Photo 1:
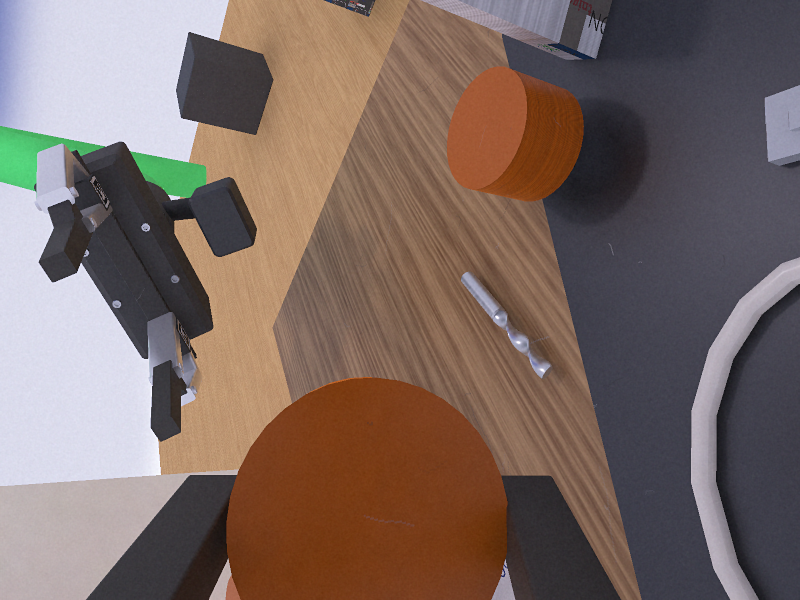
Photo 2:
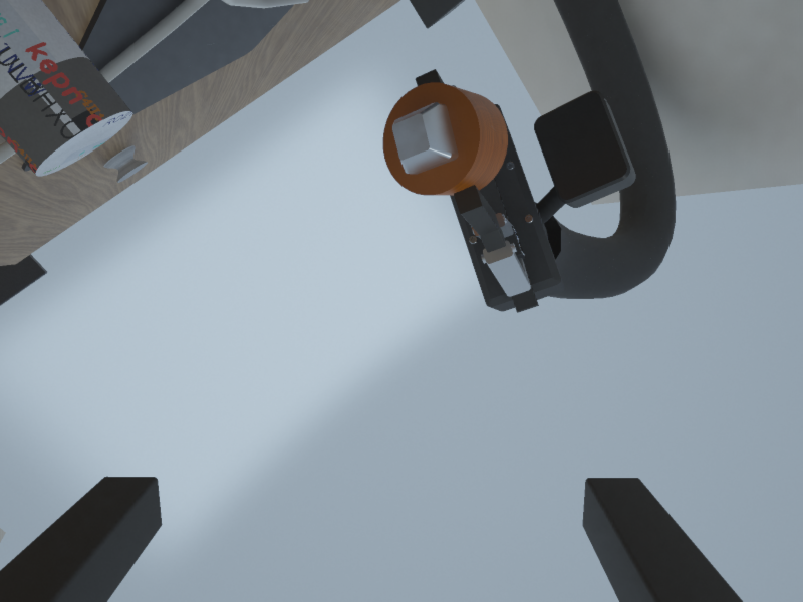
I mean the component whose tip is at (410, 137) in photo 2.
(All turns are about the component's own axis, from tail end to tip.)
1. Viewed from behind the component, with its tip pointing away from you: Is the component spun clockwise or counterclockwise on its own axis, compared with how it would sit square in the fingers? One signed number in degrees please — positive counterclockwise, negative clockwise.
8

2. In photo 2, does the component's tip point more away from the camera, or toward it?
Toward

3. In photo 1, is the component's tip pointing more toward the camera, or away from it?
Away

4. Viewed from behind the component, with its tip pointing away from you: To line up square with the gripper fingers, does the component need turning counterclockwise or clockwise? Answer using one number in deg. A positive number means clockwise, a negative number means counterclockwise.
8

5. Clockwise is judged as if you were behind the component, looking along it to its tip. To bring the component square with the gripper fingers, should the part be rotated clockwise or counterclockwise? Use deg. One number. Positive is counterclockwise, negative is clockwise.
-8
